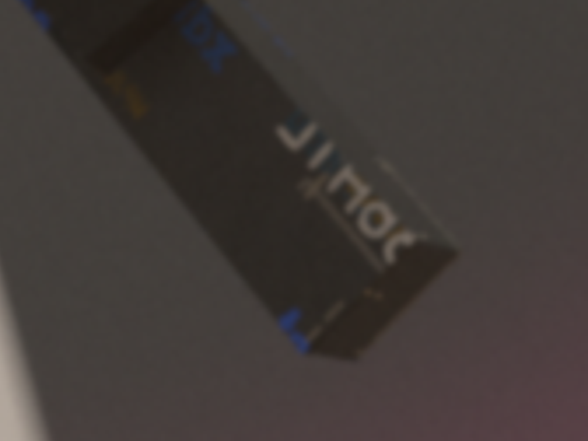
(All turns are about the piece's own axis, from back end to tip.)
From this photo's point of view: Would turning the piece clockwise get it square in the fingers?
yes
